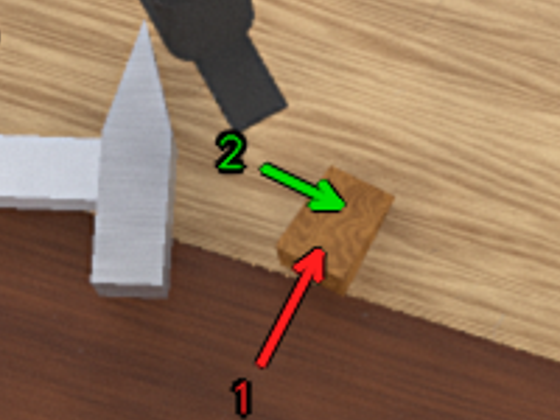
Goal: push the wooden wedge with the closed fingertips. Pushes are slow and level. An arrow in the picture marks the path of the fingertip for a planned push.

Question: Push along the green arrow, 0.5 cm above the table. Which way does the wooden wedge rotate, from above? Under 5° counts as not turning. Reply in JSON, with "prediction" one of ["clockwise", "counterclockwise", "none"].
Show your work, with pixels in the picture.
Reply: The push goes from (265, 168) to (338, 204).
In the picture, it goes mostly right.
The center of mass is at (329, 238).
The push's line passes above the center of mass.
Pushing right, above the center of mass, turns it clockwise.
Answer: {"prediction": "clockwise"}
